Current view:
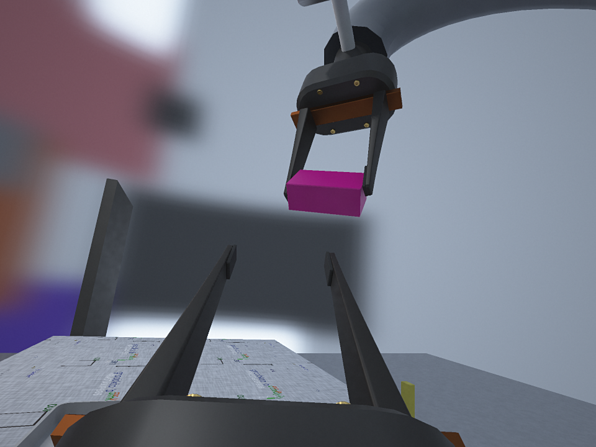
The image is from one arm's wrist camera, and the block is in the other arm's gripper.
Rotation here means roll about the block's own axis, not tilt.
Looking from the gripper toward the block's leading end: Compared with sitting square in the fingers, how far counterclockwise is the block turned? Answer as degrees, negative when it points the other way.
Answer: 10.4

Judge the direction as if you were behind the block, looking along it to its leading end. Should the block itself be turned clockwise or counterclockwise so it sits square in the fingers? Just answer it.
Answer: Clockwise

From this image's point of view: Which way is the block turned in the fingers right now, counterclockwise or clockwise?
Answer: Clockwise
